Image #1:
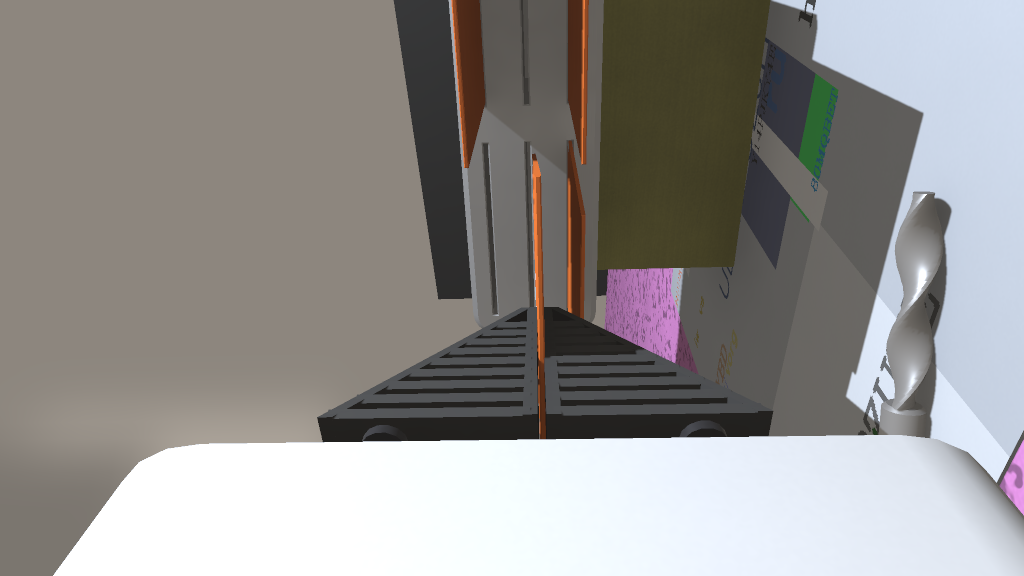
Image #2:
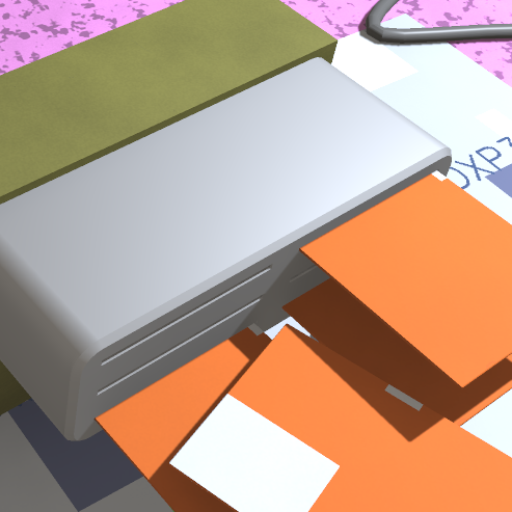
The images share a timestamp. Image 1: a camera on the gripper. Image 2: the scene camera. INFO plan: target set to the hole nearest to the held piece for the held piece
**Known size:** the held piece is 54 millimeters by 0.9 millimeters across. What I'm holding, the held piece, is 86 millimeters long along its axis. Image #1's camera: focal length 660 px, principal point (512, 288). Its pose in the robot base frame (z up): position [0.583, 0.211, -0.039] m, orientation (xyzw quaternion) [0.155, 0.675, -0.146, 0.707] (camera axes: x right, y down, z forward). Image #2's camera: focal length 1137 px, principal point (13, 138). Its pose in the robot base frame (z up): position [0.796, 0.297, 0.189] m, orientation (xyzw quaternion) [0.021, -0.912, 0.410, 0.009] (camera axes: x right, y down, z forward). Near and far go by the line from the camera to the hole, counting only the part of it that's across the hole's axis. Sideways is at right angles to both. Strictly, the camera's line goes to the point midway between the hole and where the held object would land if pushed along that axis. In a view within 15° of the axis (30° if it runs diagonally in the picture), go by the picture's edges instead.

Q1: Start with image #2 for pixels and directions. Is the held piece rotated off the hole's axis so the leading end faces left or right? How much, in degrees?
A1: left, 13°
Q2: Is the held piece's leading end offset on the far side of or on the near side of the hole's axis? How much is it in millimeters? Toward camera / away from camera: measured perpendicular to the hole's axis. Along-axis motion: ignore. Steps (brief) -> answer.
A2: Image #2: leading end at (230, 389), hole at (184, 342)
Image #1: leading end at (536, 256), hole at (530, 234)
Let g be the gap along the axis, d the offset away from image #2's camera, and s the offset to the right in image #2
s ≈ -0.2 mm
In image #2 it looks 15.7 mm out along the axis: 0.92 g + 0.4 d = 15.7
In image #1 it looks 1.6 mm across the axis (right is positive): 0.83 d - 0.56 s = 1.6
Solving: g = 16.3 mm, d = 1.8 mm
=> far side, 1.8 mm
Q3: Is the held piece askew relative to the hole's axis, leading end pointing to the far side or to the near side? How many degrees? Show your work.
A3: If it were straight, the held piece would be seen about 69° from end-on
It's seen about 78° from end-on
Its tail end leans 78 - 69 = 9° to the far side, so its leading end points to the near side
=> near side, 9°
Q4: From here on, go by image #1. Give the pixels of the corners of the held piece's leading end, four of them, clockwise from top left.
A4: (532, 159), (535, 159), (540, 346), (536, 346)
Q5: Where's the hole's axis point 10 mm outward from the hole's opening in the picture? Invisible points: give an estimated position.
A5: (530, 248)
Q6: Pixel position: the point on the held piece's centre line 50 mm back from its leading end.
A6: (538, 303)
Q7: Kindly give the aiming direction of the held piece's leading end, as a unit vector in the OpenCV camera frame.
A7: [0.03, -0.23, 0.97]
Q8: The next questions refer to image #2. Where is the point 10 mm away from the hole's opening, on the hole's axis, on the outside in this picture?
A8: (211, 369)
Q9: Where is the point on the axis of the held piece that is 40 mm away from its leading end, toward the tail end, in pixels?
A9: (381, 487)
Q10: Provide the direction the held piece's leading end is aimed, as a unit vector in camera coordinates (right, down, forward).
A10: [-0.77, -0.45, 0.45]
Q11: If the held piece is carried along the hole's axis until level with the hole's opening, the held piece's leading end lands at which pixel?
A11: (186, 344)
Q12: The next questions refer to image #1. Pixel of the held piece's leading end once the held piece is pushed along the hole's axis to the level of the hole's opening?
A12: (535, 231)
